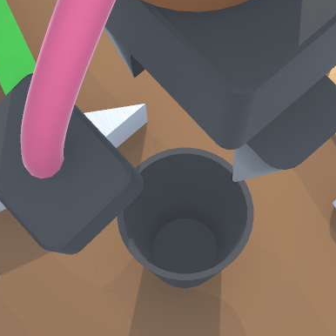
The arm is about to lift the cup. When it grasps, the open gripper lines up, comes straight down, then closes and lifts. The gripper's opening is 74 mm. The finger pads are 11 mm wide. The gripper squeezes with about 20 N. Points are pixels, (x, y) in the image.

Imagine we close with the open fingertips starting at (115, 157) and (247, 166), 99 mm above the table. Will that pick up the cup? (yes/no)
no
